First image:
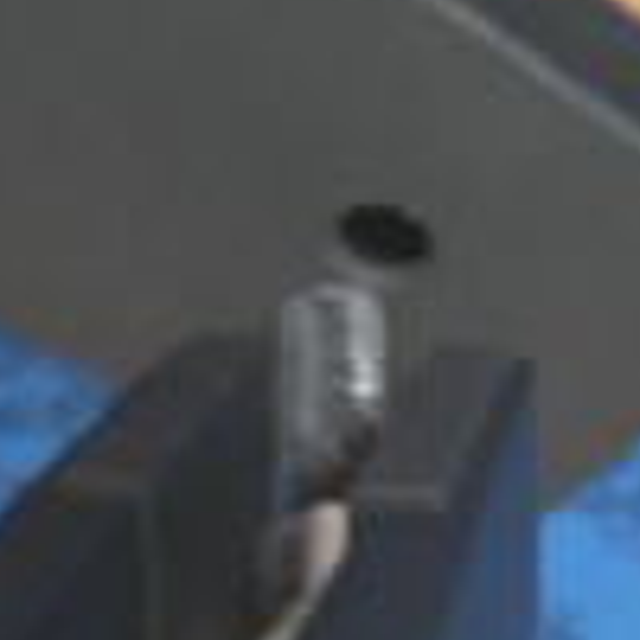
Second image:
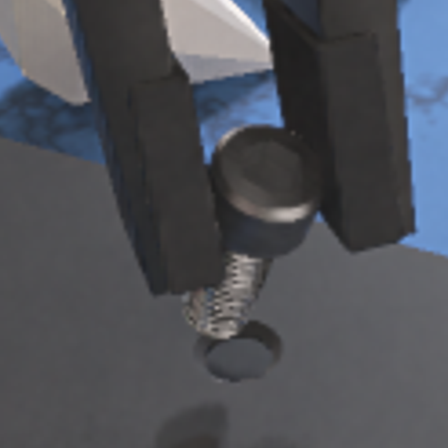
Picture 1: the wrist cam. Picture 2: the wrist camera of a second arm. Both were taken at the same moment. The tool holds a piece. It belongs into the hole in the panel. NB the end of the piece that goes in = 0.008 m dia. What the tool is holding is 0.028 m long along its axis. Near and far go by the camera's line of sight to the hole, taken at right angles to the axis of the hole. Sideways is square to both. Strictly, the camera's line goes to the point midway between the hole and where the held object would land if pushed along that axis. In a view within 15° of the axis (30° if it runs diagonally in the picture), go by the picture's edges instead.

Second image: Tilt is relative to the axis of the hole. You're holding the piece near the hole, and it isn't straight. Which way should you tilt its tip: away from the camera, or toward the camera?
toward
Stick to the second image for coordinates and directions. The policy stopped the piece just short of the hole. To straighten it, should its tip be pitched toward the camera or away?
Its tip should be pitched toward the camera.
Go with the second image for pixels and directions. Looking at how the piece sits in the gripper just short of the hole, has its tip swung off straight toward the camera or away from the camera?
Its tip has swung 15° away from the camera.
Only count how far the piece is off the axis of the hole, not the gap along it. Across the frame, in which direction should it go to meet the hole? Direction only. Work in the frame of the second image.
right
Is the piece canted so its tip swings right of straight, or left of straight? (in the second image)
Left
